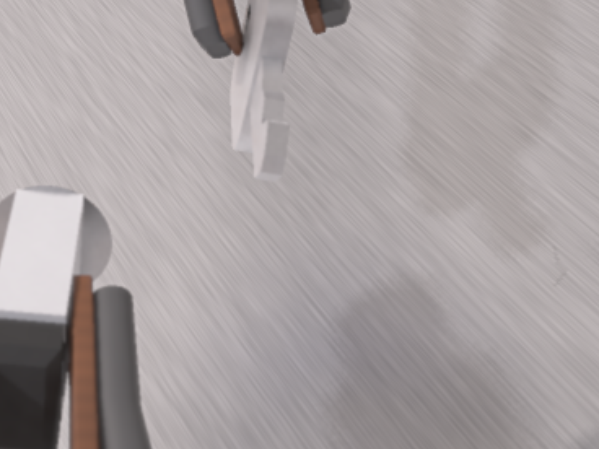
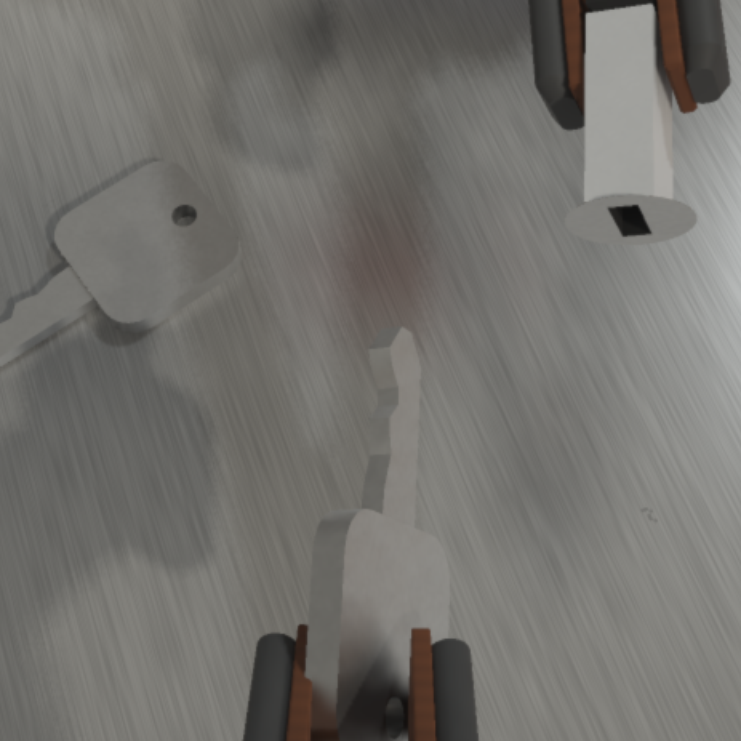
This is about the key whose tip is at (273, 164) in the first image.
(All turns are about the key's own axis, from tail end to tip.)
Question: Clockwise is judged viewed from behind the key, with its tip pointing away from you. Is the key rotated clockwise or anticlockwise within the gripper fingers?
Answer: anticlockwise
